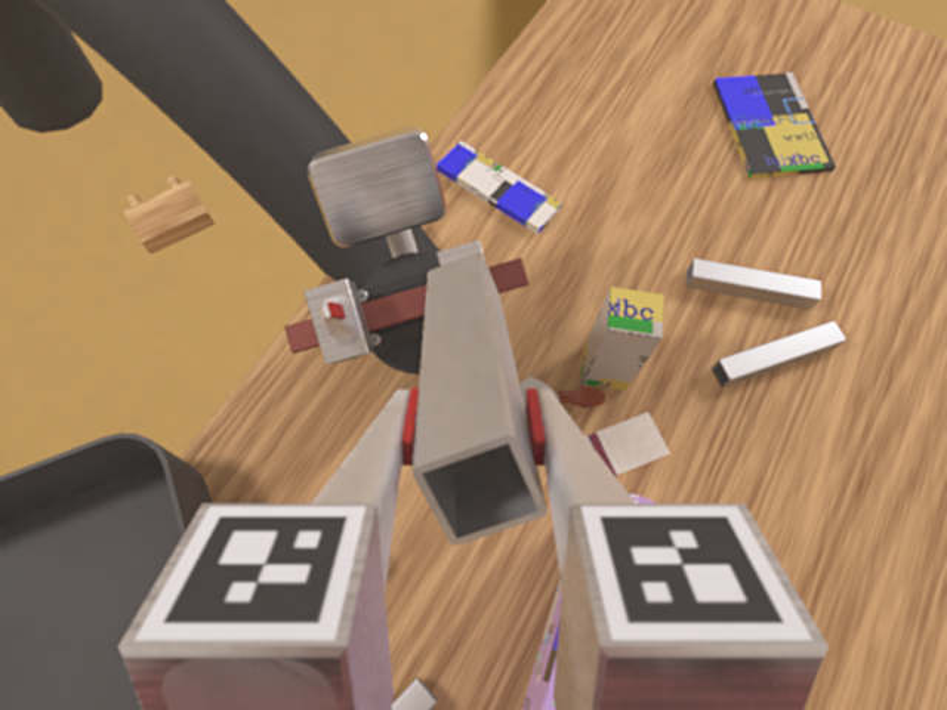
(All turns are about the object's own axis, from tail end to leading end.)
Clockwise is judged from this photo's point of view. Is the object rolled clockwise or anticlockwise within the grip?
Anticlockwise
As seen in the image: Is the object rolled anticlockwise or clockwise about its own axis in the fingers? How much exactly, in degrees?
Anticlockwise, 22 deg
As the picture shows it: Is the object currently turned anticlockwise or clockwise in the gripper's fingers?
Anticlockwise
